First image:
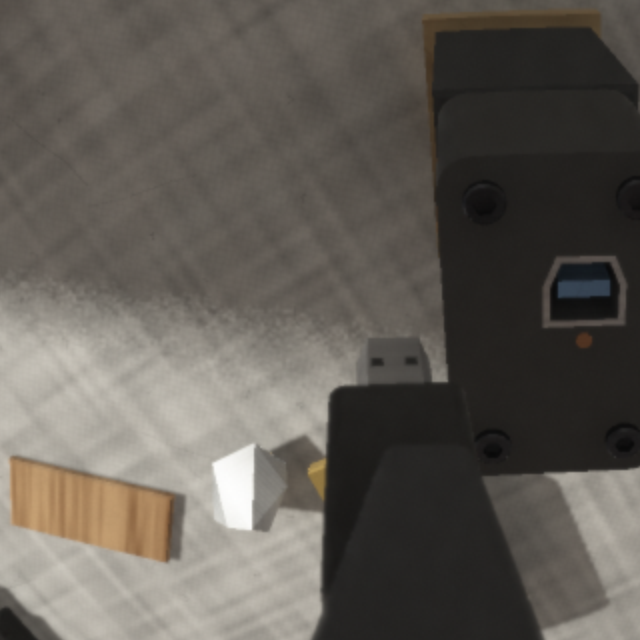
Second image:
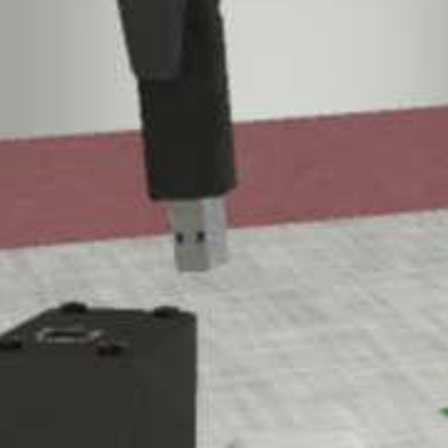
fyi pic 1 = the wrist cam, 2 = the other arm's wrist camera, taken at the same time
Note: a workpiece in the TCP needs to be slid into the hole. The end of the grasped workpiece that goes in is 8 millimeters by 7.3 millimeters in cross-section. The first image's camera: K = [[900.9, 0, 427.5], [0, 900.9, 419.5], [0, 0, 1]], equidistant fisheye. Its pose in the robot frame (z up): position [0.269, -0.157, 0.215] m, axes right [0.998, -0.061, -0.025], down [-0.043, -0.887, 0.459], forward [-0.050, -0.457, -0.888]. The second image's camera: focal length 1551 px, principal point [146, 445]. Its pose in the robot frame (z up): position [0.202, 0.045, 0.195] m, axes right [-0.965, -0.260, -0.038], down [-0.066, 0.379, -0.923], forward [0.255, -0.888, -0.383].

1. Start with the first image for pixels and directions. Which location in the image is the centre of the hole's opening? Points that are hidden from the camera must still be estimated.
[585, 291]
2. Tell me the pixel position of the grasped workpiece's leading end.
[393, 365]
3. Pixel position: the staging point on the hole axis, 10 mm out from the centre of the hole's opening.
[596, 332]
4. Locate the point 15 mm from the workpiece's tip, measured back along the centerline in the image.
[398, 440]
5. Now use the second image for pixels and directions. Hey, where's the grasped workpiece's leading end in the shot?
[199, 267]
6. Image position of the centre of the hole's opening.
[66, 335]
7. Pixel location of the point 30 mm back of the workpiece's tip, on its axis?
[183, 83]
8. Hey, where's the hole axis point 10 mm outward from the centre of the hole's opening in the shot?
[65, 277]
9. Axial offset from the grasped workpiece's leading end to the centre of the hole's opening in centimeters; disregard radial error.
1.22 cm
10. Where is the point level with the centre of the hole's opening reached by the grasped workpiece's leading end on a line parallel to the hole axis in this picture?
[199, 339]
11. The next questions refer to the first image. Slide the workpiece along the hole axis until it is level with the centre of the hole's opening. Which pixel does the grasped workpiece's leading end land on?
[398, 313]
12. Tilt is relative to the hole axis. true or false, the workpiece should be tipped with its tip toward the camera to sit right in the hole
true
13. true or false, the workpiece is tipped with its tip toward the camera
false
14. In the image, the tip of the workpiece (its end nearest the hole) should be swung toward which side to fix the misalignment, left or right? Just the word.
right
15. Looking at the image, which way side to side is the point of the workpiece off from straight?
Left
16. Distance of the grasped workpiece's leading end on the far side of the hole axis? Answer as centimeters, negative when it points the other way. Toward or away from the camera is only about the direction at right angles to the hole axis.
0.07
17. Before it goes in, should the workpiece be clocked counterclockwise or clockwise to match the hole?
counterclockwise
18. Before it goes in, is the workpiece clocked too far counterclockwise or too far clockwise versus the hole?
clockwise
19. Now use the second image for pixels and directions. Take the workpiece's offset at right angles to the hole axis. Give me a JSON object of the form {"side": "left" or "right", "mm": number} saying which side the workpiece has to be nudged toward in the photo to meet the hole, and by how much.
{"side": "left", "mm": 22.6}
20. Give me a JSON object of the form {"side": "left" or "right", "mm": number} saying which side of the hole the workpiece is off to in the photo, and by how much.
{"side": "right", "mm": 22.6}
